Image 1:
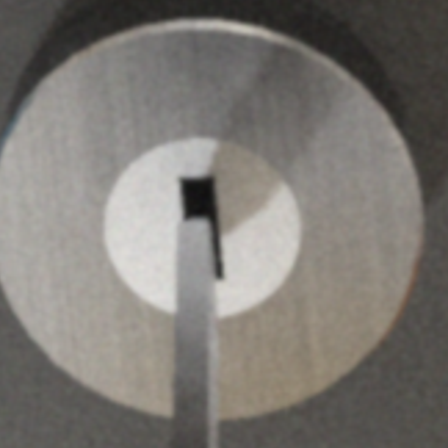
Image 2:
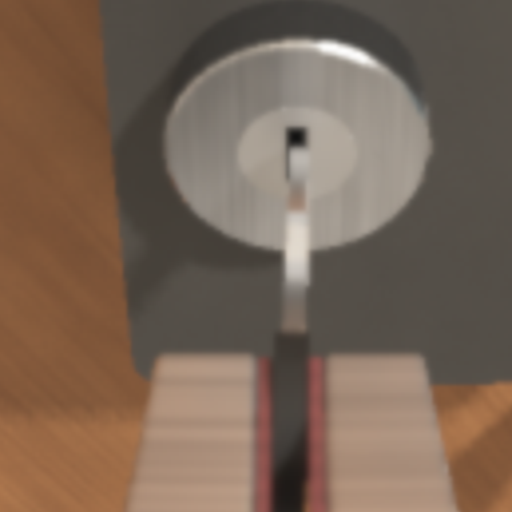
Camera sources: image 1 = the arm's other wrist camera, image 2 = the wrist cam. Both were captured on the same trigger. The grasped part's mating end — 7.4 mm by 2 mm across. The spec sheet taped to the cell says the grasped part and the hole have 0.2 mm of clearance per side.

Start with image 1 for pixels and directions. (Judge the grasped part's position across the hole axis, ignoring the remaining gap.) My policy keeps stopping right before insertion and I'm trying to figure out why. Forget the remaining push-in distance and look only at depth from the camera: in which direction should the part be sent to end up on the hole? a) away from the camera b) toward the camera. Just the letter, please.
b

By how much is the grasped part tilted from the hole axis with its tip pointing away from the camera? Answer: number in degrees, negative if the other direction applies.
0

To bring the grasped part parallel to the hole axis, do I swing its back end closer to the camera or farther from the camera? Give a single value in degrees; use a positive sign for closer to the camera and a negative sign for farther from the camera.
0

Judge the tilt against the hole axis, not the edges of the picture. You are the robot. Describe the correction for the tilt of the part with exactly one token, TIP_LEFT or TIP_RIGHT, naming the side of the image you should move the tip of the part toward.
TIP_RIGHT
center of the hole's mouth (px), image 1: x=202, y=228
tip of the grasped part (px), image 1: x=197, y=248
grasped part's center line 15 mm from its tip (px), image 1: x=197, y=368
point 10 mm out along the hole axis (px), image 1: x=197, y=302
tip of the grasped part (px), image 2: x=300, y=155
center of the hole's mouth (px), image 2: x=297, y=154
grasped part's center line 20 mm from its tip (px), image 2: x=296, y=275
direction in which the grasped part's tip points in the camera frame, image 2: [0.03, -0.53, 0.85]
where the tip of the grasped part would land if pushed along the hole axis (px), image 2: x=300, y=148
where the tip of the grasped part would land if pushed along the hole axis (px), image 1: x=198, y=240
